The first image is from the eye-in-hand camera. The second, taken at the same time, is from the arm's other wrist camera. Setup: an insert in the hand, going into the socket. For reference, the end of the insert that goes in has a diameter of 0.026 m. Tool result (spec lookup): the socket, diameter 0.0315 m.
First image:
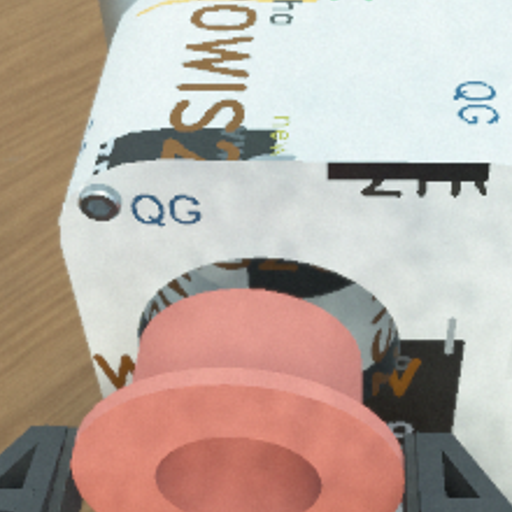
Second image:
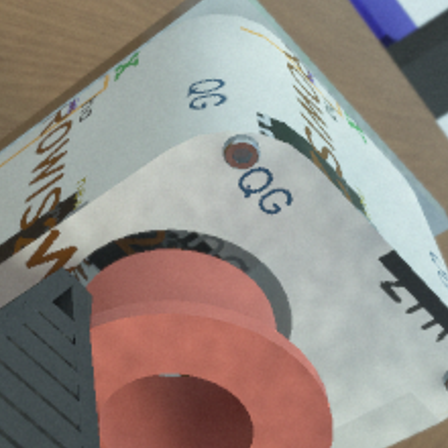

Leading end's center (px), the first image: [250, 362]
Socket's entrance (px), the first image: [269, 347]
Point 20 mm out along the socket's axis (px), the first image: [257, 495]
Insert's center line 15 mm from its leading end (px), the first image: [239, 475]
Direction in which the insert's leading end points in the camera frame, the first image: [0.03, -0.72, 0.70]
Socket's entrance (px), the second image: [172, 322]
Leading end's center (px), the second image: [173, 327]
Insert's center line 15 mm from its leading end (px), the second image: [175, 422]
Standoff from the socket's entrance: 3.6 mm
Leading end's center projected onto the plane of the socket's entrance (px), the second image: [173, 308]
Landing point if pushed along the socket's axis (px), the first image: [252, 339]

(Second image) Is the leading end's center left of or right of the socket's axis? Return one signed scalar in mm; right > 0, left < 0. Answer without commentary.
0.1

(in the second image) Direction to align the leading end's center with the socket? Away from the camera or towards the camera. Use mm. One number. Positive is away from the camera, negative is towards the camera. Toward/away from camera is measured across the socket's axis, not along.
2.5

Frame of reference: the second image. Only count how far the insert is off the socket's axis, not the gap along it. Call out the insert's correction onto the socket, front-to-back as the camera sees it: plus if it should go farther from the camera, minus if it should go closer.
+2.5 mm
